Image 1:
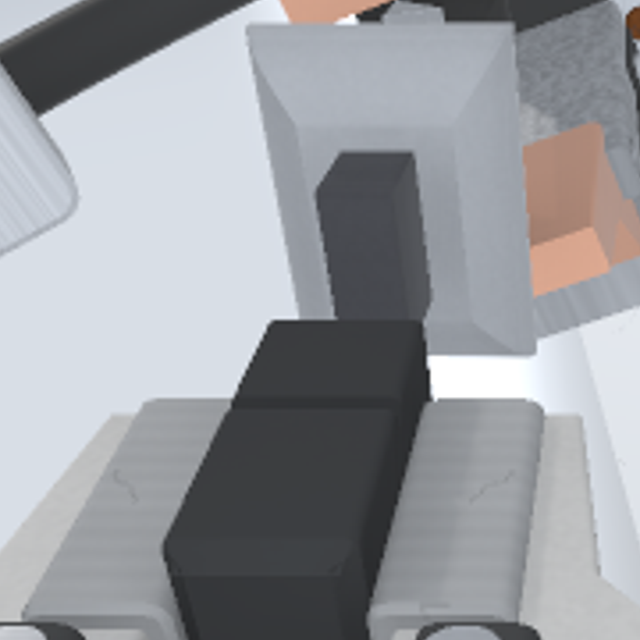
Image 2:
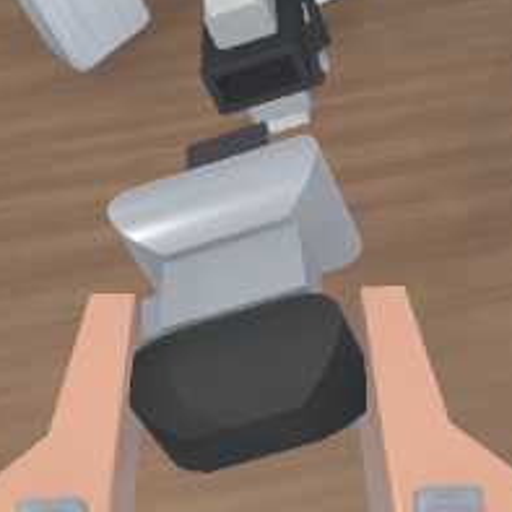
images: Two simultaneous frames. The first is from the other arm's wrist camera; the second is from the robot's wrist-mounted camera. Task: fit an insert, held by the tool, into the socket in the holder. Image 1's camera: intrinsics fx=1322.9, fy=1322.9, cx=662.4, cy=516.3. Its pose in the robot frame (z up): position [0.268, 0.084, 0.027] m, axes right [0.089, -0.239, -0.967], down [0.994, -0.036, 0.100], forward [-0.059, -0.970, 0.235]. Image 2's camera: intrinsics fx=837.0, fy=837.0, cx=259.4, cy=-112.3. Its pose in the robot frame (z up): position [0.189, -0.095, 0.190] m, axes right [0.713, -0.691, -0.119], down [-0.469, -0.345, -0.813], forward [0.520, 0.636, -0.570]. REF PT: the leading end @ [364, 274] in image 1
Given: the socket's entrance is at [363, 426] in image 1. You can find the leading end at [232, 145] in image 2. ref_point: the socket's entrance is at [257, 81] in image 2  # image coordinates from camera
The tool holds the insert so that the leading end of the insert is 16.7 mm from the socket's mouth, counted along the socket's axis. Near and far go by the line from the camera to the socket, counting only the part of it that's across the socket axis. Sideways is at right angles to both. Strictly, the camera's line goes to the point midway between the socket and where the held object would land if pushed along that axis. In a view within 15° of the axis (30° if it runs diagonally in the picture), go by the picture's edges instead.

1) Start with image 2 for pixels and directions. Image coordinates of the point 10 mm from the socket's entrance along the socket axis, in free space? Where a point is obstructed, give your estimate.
[260, 119]
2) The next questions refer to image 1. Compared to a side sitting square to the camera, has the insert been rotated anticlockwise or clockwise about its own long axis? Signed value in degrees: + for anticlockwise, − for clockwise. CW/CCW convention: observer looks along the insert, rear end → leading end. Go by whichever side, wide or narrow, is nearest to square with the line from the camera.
-32
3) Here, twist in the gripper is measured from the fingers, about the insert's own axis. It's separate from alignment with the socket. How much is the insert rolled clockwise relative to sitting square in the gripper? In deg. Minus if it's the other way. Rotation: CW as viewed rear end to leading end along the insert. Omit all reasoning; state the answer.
-19
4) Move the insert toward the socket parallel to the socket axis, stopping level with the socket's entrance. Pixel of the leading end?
[324, 377]
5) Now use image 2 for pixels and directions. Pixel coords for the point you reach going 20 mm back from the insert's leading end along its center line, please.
[240, 247]
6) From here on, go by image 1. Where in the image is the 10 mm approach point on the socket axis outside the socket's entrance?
[385, 359]
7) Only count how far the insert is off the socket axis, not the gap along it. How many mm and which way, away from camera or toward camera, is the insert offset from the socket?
3.0 mm toward the camera.
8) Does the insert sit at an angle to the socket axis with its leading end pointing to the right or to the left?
left
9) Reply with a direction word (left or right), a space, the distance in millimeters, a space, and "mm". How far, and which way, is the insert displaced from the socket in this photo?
left 3.9 mm
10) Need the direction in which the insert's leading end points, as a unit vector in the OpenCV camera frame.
[-0.03, 0.58, -0.82]
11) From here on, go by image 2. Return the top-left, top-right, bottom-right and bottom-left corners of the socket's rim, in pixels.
[214, 79], [288, 56], [301, 83], [227, 106]
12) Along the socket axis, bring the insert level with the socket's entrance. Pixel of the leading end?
[231, 79]
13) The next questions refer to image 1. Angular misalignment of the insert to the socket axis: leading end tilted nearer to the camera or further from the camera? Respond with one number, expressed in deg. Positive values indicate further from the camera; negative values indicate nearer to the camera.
-1
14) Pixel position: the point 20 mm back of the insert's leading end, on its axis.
[409, 185]
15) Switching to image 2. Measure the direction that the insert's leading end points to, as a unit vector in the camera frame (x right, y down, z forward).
[-0.08, -0.48, 0.87]
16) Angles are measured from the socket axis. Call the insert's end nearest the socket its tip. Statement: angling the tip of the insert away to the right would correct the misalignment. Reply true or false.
true
